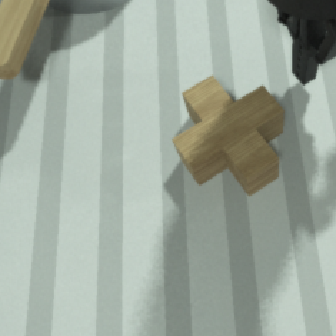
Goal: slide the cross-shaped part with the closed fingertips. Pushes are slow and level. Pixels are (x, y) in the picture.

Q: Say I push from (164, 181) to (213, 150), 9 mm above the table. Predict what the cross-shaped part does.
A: It slides along with almost no turn.
